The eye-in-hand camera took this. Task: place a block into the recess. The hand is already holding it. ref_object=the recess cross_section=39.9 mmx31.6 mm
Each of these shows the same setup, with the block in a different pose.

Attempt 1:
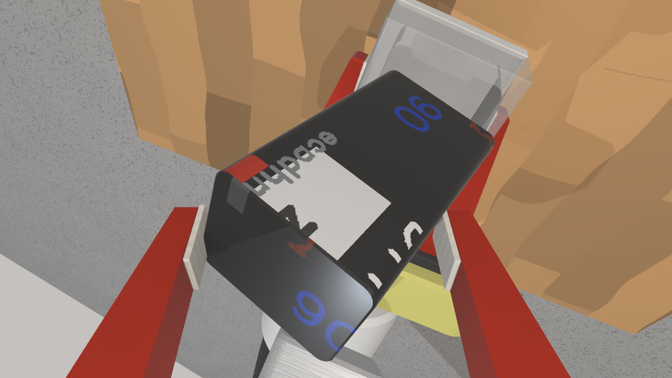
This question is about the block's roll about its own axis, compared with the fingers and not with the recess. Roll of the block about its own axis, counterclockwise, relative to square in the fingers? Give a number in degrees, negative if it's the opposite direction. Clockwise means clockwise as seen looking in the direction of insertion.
-21
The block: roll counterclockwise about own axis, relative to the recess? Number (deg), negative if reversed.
-2
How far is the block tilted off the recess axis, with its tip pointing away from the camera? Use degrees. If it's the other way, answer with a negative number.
4
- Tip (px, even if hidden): (419,139)
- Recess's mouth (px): (428,105)

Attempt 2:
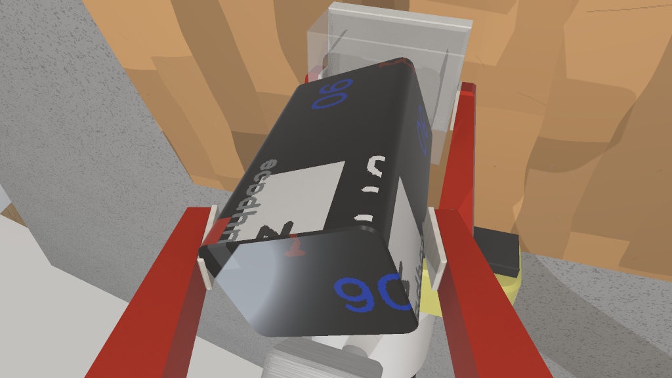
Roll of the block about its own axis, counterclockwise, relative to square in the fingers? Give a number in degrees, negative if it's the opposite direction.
22
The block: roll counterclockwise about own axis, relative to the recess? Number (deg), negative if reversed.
23
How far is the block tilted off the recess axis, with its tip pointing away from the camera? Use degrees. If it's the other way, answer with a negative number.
4
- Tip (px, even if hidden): (363,114)
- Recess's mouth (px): (376,102)

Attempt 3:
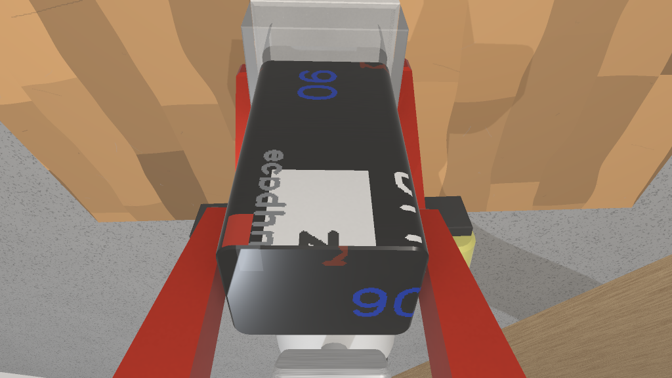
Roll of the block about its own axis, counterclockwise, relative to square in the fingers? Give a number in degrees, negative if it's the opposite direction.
0
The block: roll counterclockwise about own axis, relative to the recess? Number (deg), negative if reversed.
0
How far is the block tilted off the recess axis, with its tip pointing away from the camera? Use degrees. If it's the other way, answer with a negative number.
0
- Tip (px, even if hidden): (324,105)
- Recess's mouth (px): (324,91)

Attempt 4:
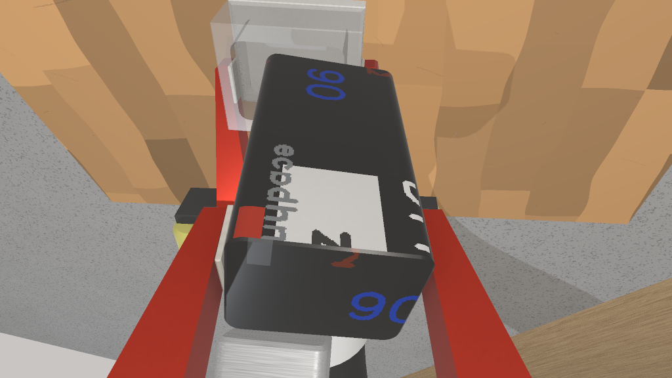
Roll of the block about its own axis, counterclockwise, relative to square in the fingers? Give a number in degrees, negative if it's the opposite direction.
-8
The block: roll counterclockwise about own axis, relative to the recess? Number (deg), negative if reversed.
-8
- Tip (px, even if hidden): (324,105)
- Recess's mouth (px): (288,86)
